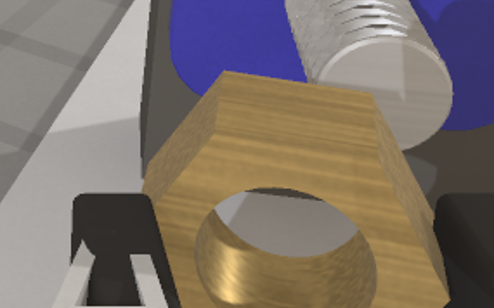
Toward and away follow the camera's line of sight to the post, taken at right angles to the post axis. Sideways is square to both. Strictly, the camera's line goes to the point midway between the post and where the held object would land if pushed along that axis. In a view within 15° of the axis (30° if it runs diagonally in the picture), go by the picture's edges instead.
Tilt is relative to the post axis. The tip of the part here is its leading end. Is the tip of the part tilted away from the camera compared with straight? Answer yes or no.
yes
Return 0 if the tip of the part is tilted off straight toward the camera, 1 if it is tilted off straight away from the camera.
1
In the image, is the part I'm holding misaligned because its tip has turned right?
Yes
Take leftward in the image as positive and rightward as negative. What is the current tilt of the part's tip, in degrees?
-8°
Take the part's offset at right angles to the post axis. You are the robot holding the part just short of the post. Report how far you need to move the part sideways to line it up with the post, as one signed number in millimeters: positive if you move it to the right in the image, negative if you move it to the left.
+13.3 mm
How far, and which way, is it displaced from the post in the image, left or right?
13.3 mm left
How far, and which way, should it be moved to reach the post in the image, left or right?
13.3 mm right
